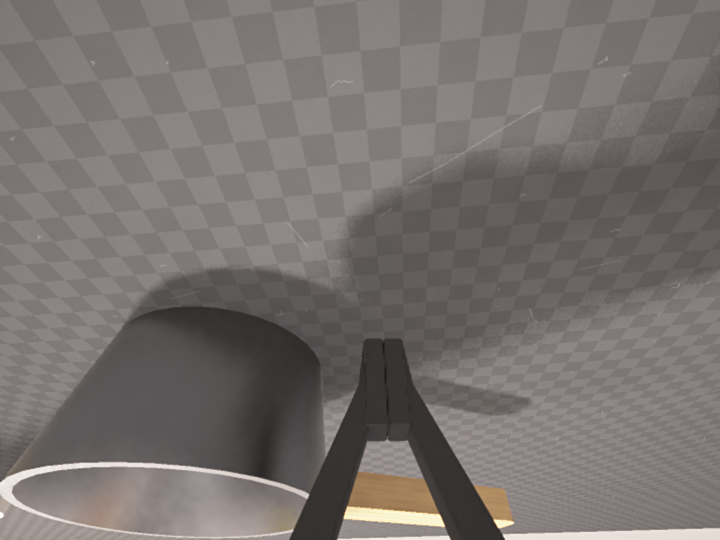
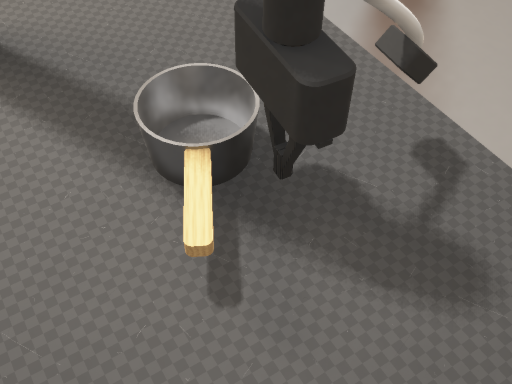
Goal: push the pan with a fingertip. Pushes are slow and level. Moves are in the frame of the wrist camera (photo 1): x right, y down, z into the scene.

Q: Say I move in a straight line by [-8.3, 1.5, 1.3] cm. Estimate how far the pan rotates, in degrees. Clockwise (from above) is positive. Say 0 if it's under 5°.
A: -42

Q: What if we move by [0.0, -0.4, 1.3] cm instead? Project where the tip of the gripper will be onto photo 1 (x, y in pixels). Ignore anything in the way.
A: [380, 332]
